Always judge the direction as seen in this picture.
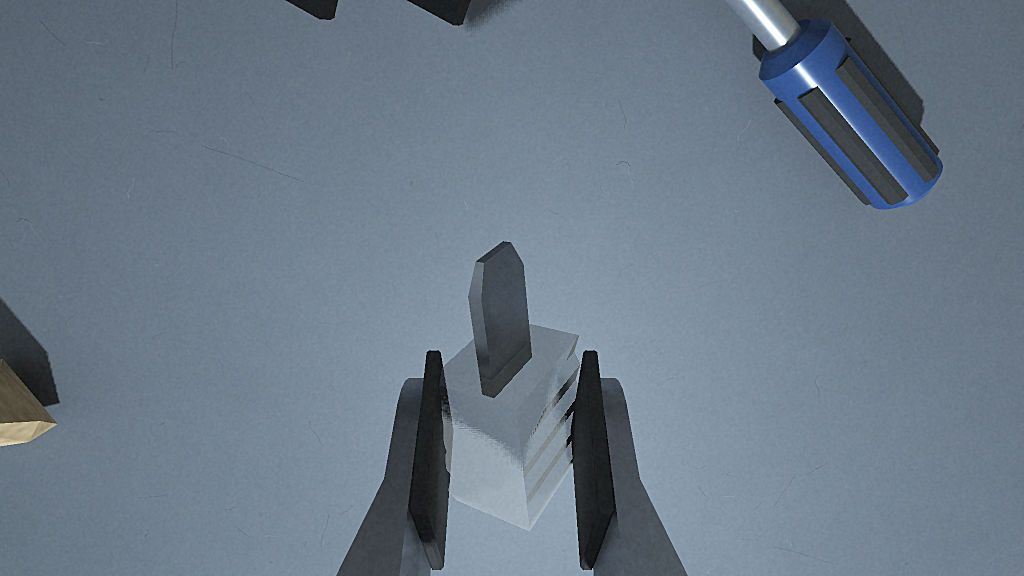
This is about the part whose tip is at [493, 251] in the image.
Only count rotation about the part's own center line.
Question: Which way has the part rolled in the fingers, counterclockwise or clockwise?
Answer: clockwise

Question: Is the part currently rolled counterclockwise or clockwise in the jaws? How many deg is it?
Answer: clockwise, 30.7°
